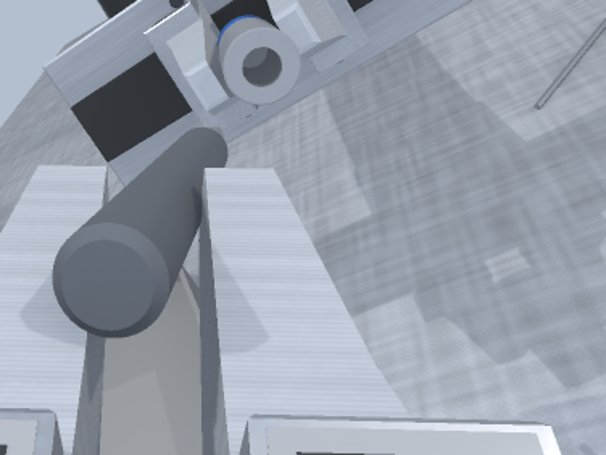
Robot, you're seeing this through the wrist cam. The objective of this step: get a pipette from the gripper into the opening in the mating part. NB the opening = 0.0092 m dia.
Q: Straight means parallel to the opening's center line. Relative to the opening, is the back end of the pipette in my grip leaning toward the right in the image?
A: No

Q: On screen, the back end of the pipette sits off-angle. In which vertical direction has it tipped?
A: Up

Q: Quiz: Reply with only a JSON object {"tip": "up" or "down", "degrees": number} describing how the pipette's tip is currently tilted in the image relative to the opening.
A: {"tip": "down", "degrees": 6}

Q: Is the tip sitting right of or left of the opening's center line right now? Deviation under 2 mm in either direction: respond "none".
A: left

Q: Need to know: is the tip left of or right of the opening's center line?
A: left

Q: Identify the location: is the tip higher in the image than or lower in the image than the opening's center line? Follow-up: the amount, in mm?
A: 11.5 mm lower

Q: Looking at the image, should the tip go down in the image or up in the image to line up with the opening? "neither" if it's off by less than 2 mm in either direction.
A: up
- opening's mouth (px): x=262, y=67
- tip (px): x=217, y=130
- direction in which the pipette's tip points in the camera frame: [0.18, -0.19, 0.96]
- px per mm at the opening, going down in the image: 4.3
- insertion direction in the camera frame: [0.08, -0.30, 0.95]

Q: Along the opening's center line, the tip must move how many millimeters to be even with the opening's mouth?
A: Can't tell exactly when looking along the axis: probably 15 to 34 mm. A side view would settle it.
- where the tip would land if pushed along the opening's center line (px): x=215, y=115
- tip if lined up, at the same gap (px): x=269, y=77
